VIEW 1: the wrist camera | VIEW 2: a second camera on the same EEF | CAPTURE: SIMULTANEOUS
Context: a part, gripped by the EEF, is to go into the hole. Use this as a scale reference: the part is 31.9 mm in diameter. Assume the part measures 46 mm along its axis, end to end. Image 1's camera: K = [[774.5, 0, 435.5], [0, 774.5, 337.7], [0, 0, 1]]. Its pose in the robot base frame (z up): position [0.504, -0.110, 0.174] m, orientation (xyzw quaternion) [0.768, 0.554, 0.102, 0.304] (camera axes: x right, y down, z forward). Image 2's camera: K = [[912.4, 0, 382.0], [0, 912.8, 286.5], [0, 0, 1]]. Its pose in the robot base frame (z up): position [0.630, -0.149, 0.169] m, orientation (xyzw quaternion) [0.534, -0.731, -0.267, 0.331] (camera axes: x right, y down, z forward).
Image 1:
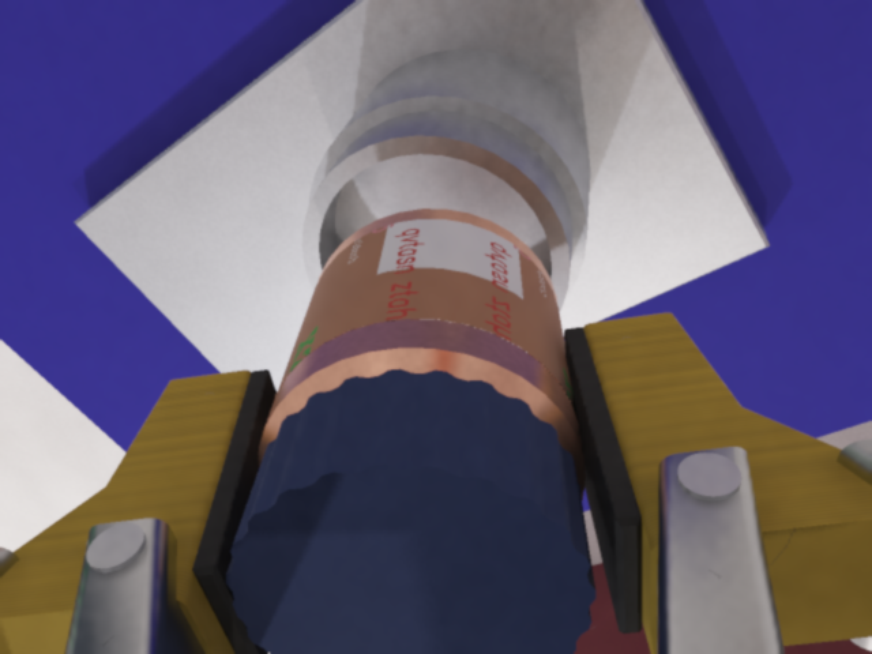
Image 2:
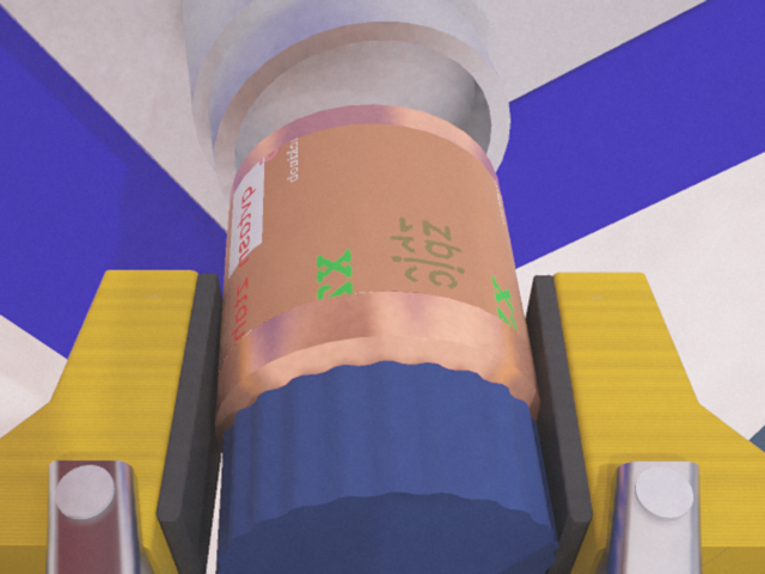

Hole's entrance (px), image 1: [432, 266]
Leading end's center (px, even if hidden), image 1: [435, 314]
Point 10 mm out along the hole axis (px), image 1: [418, 304]
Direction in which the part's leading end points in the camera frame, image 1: [0.05, -0.54, 0.84]
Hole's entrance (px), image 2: [365, 152]
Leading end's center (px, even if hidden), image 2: [364, 197]
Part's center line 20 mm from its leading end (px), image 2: [373, 332]
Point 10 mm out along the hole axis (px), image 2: [381, 205]
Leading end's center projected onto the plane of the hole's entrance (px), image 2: [350, 144]
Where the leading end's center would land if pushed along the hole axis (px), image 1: [448, 276]
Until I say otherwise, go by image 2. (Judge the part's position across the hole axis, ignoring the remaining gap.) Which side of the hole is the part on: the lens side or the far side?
the lens side
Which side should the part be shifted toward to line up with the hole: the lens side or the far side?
the far side
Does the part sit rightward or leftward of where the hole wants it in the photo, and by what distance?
Leftward, 1.6 mm
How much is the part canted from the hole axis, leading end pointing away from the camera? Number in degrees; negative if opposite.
0
